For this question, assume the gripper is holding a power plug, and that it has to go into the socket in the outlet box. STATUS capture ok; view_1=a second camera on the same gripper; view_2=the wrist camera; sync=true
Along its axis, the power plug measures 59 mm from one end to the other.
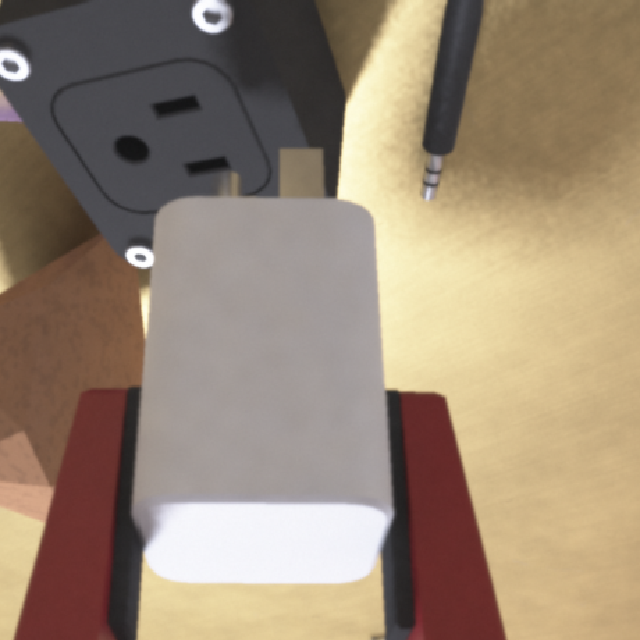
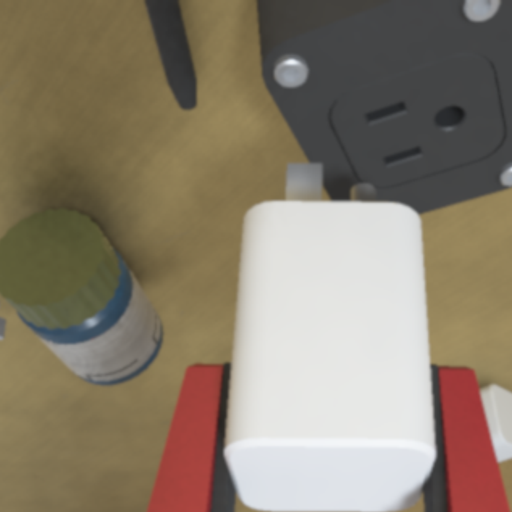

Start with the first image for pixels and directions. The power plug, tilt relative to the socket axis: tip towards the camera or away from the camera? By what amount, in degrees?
towards, 2°
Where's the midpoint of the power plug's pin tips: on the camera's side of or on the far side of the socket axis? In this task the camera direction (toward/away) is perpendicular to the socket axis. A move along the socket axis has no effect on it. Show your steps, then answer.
The first image: tip at (265, 180), socket at (163, 143)
The second image: tip at (332, 189), socket at (420, 127)
Let g be the gap along the axis, d the offset away from the first image's camera, and s the offset to the right in the first image
s ≈ 16.9 mm
In the first image it looks 1.0 mm out along the axis: 0.7 g + 0.71 d - 0.05 s = 1.0
In the second image it looks 7.1 mm out along the axis: 0.73 g - 0.62 d - 0.29 s = 7.1
Solving: g = 10.1 mm, d = -7.4 mm
Final answer: camera's side
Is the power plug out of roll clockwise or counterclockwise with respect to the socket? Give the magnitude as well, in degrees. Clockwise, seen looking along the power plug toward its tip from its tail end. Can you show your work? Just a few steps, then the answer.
Across its tip, its midline runs from (212, 179) to (319, 180)
Matched to the socket, that would run from (216, 191) to (317, 167)
So it's rolled about 20° clockwise
Final answer: clockwise, 20°
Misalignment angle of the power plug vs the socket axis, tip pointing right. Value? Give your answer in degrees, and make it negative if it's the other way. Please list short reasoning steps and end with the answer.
Tip at (265, 180)
50 mm back along its center line: (263, 479)
If it were straight, that would be at (222, 467)
The difference has a component of 43.1 px right
At about 7.86 px/mm, that's 43.1 / 7.86 = 5.5 mm
Its tail end leans asin(5.5 / 50) = 6° that way, so its tip points left
Final answer: -6
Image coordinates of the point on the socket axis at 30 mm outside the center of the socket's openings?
(129, 287)
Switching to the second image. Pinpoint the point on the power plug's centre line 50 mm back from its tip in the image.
(330, 427)
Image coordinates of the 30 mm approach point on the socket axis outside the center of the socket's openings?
(444, 256)
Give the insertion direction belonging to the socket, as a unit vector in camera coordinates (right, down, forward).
[-0.10, -0.91, 0.41]
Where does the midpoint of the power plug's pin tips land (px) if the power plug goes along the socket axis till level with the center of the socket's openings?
(327, 148)
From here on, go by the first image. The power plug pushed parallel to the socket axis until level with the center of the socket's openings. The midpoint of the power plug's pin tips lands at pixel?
(272, 133)
